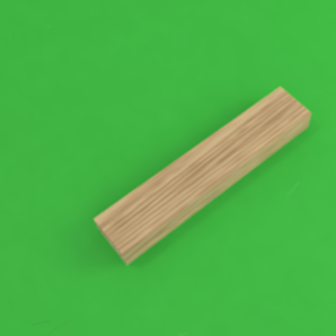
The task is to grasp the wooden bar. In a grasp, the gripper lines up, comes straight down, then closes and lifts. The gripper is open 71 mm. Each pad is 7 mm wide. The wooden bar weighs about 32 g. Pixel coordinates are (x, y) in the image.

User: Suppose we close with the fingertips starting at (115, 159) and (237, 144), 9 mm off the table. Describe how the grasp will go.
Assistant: A finger hits the wooden bar on the way in.
